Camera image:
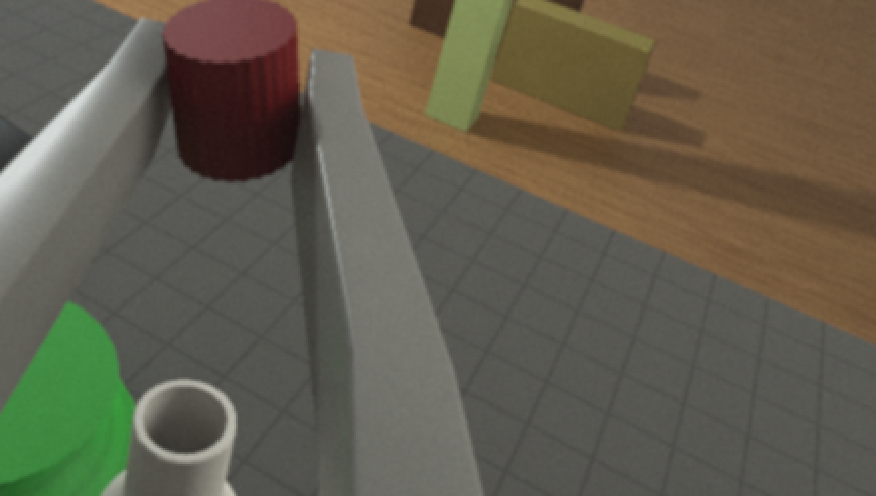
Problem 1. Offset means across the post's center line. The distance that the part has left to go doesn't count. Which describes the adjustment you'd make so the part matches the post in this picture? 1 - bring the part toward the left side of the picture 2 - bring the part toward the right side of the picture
1
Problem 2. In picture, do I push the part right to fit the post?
No
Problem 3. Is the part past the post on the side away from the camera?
Yes
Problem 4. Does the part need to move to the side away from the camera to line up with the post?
No
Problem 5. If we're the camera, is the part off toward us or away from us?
away from us
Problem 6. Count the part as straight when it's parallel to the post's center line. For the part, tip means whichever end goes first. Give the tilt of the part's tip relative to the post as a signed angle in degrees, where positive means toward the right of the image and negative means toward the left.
+12°
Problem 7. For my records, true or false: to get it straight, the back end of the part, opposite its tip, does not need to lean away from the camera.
False
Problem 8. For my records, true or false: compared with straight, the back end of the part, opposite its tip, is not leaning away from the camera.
True
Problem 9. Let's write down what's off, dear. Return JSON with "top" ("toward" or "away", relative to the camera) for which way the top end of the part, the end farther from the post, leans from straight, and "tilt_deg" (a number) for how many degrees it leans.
{"top": "toward", "tilt_deg": 5}
